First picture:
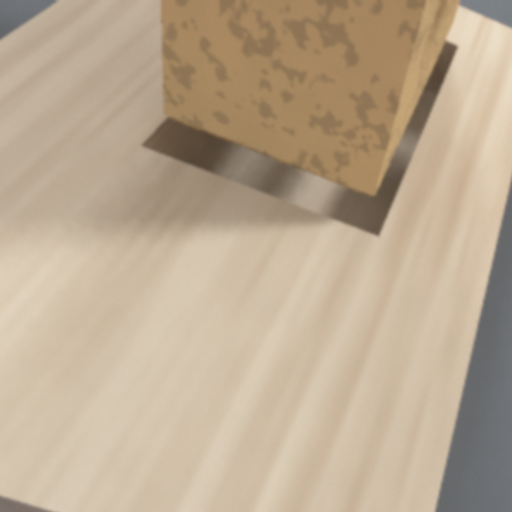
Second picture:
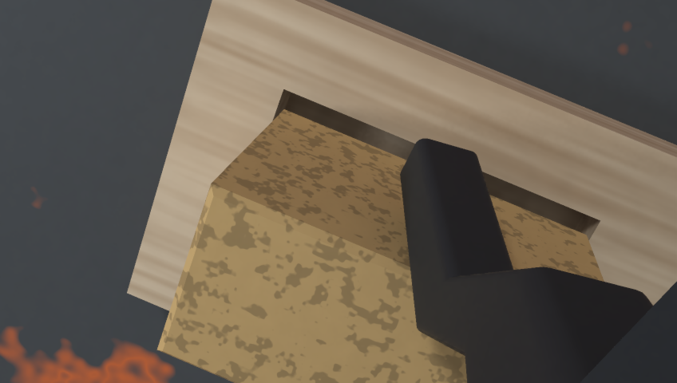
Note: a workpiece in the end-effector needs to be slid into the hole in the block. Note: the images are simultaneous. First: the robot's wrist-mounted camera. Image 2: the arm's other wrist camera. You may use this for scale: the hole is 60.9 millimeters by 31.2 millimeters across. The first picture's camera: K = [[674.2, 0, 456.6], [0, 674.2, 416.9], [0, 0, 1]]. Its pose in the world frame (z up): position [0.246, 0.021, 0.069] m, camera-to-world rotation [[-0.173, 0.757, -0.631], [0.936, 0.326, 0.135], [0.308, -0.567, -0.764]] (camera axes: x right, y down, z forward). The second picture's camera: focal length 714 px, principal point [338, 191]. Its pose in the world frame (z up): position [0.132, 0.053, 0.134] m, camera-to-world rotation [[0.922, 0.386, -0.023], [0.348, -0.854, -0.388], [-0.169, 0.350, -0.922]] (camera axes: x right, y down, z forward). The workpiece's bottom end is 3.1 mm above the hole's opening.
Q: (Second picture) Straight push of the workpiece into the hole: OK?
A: Yes. It's lined up and straight, so guide it straight in.
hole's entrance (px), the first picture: [331, 85]
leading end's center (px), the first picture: [335, 66]
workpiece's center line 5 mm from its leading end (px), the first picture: [341, 33]
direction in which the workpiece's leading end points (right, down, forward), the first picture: [-0.31, 0.57, 0.76]
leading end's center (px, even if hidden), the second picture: [405, 234]
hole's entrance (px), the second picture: [407, 227]
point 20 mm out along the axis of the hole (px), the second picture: [397, 276]
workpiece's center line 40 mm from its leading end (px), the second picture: [380, 357]
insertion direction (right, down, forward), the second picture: [0.17, -0.35, 0.92]
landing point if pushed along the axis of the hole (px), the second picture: [406, 227]
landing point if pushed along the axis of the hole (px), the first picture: [331, 85]
